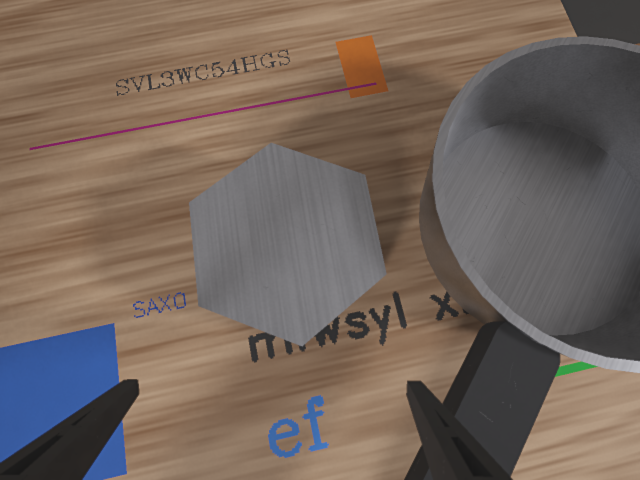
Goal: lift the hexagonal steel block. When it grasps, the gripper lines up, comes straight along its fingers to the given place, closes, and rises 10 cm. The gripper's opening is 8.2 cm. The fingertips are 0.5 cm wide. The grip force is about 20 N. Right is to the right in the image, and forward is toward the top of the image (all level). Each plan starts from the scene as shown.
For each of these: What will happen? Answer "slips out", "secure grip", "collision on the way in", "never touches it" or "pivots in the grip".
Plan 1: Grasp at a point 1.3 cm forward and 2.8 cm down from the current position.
slips out
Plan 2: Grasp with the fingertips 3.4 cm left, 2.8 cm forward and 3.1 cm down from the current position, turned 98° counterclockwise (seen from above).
collision on the way in
